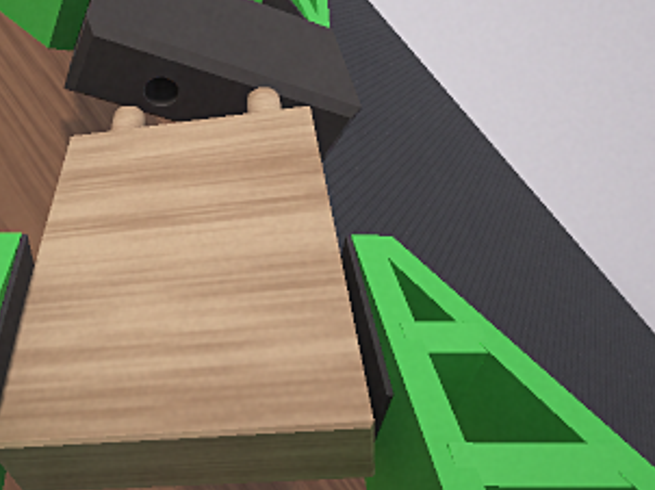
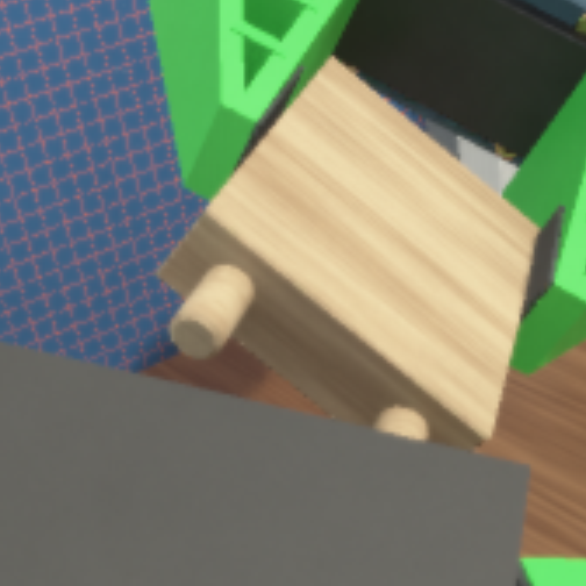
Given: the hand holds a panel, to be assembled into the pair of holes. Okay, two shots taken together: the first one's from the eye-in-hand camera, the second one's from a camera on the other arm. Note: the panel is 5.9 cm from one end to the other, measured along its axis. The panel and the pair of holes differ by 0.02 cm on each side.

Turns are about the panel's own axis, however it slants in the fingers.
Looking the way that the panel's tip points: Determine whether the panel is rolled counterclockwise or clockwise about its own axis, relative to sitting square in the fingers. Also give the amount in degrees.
counterclockwise, 11 degrees

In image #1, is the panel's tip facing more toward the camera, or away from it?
away

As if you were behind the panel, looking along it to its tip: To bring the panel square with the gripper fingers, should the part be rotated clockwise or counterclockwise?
clockwise

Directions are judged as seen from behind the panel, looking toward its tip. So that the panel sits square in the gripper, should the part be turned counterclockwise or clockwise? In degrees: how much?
clockwise, 11 degrees
